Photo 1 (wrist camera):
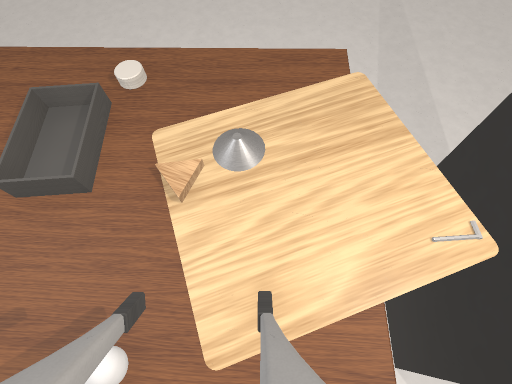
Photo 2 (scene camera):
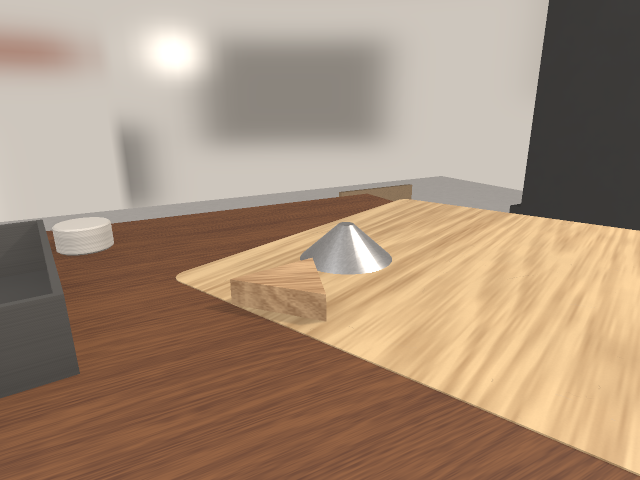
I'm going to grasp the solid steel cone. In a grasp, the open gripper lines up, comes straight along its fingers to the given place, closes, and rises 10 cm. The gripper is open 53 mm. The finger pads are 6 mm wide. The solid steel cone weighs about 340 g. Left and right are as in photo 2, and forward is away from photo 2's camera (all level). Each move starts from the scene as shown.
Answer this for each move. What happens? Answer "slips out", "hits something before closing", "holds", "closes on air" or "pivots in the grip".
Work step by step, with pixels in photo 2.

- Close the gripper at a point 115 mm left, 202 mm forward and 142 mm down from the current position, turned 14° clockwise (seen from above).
Open fingertips: (309, 213) and (370, 208)
Their height above the table: 32 mm
Way in: clear.
Between the pads: nothing. They close 12 mm to the side of it.
Answer: closes on air

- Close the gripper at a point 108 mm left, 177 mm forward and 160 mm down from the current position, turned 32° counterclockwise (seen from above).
Open fingertips: (337, 251) and (363, 232)
Their height above the table: 14 mm
Way in: clear.
The fingers overlap it by 11 mm from their tips.
They meet a corner or a slope.
That's too steep for friction to hold.
Answer: slips out
